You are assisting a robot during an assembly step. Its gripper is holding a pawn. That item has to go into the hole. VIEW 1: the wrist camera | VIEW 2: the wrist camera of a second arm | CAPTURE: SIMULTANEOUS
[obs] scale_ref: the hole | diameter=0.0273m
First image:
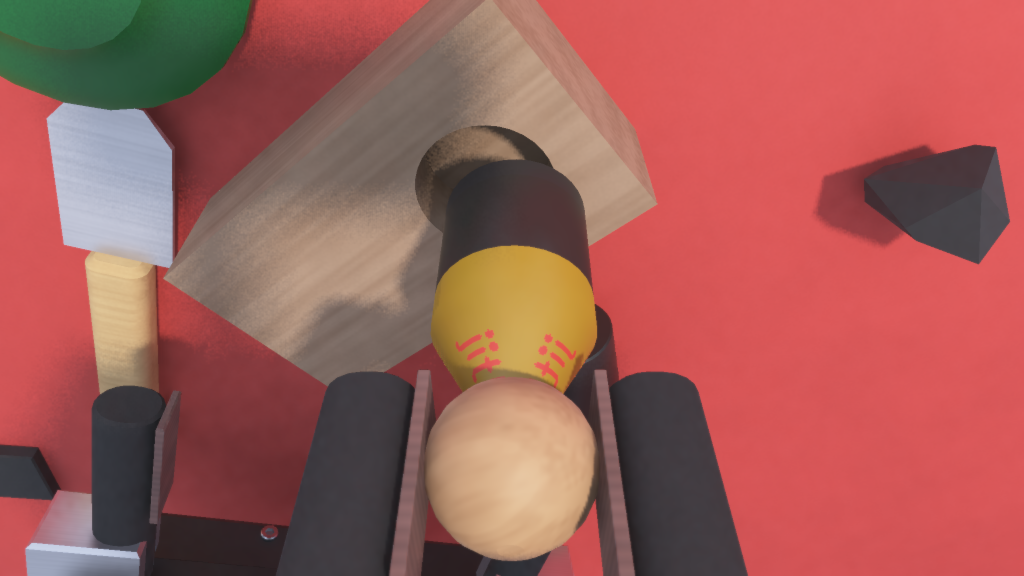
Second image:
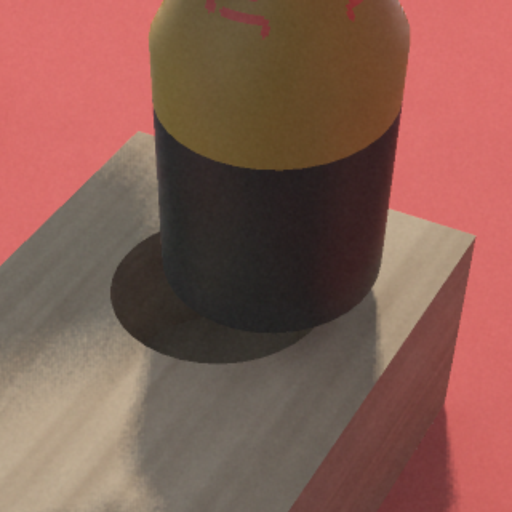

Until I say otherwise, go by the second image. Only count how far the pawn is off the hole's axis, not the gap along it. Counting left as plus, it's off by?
-6.2 mm

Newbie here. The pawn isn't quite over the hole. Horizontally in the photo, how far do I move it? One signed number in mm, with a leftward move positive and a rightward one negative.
+6.2 mm

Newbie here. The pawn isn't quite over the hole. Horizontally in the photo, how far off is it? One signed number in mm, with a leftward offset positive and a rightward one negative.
-6.2 mm

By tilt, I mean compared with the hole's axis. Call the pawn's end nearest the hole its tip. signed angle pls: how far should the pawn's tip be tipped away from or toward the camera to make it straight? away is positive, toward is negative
-3°
